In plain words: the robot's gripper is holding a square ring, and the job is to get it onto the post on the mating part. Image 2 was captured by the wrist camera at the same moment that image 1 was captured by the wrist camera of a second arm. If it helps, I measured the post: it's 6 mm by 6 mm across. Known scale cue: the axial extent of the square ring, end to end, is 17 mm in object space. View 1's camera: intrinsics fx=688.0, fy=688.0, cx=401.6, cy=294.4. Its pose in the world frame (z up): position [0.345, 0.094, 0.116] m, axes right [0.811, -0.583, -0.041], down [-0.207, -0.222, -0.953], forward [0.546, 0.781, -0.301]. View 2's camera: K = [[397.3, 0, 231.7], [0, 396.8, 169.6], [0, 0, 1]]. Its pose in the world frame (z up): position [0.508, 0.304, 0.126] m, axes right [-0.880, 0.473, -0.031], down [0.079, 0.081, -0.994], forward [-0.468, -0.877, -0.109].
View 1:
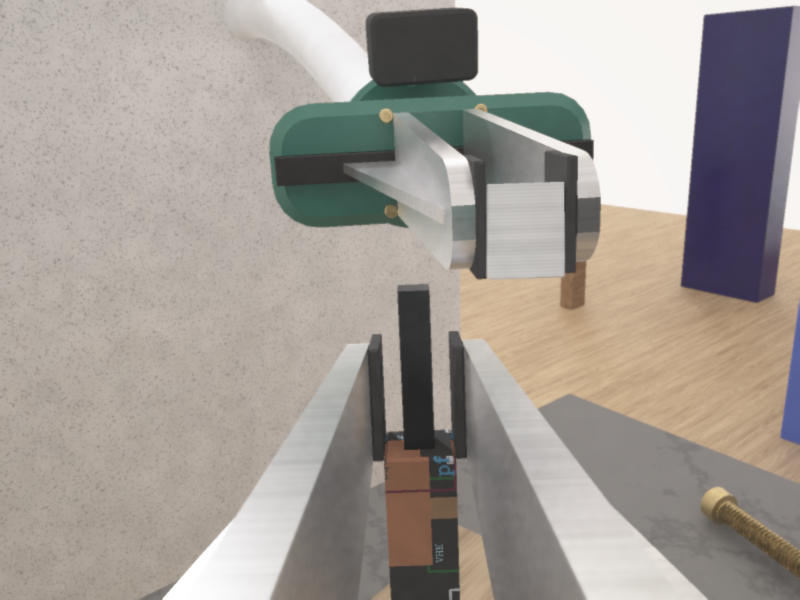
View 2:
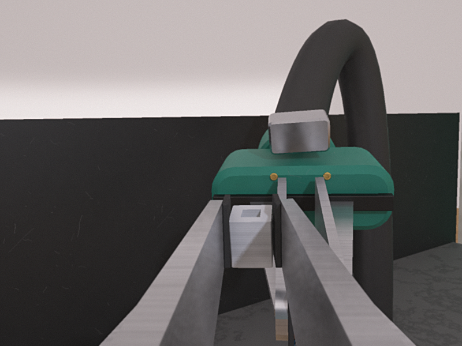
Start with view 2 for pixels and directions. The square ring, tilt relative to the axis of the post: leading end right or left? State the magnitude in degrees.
right, 1°

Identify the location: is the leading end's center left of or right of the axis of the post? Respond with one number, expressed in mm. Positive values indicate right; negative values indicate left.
-20.9

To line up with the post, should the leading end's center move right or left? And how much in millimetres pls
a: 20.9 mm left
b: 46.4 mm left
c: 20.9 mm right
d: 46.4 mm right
c

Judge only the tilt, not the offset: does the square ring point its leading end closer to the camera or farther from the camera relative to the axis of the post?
farther

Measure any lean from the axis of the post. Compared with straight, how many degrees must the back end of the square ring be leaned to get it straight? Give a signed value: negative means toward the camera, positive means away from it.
+6°

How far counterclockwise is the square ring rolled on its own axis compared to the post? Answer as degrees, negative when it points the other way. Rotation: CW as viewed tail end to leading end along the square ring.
0

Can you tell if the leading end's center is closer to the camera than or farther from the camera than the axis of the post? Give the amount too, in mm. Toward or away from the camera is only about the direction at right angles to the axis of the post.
closer, 2.9 mm

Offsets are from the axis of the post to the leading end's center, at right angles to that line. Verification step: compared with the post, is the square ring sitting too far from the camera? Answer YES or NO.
NO
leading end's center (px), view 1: (520, 275)
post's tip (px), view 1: (413, 287)
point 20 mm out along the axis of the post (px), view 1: (409, 181)
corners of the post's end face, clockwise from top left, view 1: (397, 285), (428, 283), (429, 290), (397, 291)
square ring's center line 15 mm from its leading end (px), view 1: (519, 197)
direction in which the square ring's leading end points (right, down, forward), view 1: [0.03, 0.99, 0.11]
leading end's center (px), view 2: (253, 257)
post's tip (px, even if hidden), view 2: (312, 257)
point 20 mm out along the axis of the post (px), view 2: (312, 203)
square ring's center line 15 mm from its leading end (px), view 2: (251, 219)
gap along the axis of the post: 0.9 mm
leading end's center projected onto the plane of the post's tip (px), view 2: (253, 260)
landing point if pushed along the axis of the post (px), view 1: (520, 280)

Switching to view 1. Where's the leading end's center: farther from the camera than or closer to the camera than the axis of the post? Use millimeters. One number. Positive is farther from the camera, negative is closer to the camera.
4.8

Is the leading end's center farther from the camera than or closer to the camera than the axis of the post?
farther
